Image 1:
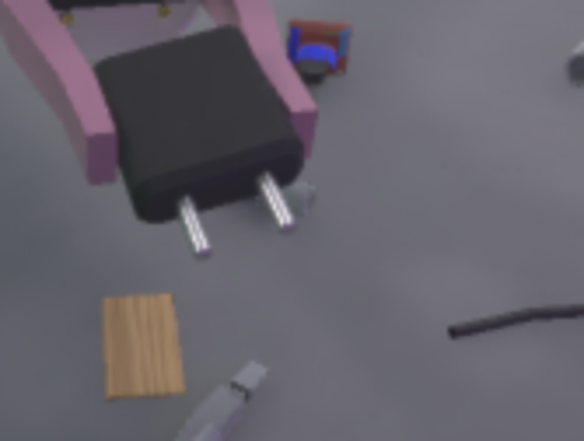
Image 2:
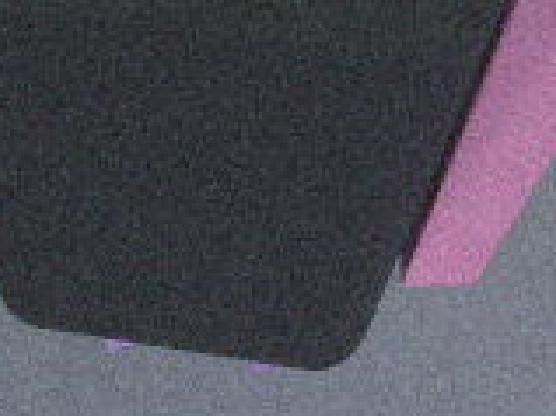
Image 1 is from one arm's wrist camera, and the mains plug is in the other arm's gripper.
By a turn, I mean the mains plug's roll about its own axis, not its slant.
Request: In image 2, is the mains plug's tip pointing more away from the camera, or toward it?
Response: away

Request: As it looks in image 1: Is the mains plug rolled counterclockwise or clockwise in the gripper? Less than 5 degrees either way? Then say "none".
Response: counterclockwise
